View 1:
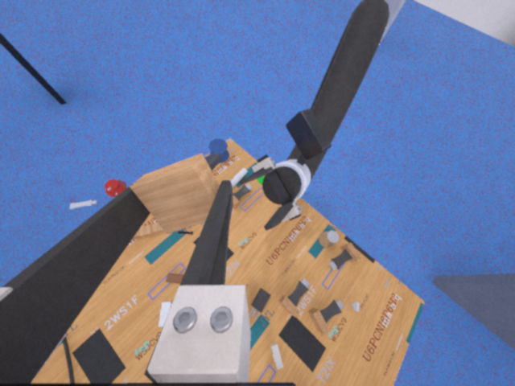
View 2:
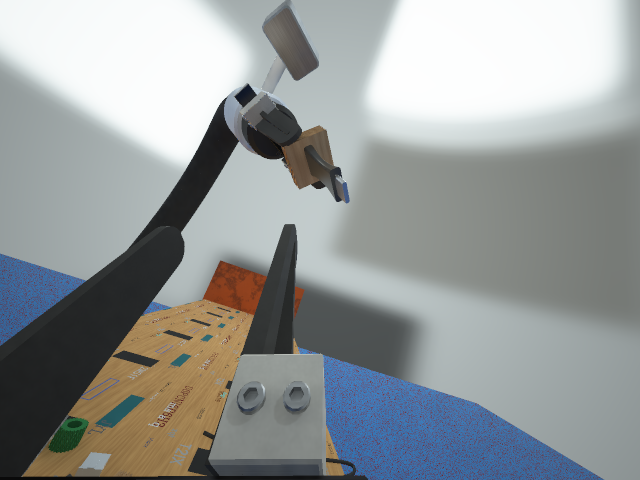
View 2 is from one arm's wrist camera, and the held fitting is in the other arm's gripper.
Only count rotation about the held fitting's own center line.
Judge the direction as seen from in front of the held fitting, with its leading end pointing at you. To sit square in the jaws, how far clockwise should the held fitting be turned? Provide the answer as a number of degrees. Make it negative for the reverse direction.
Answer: -19
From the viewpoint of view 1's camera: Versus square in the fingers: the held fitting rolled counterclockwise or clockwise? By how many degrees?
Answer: Counterclockwise, 19°
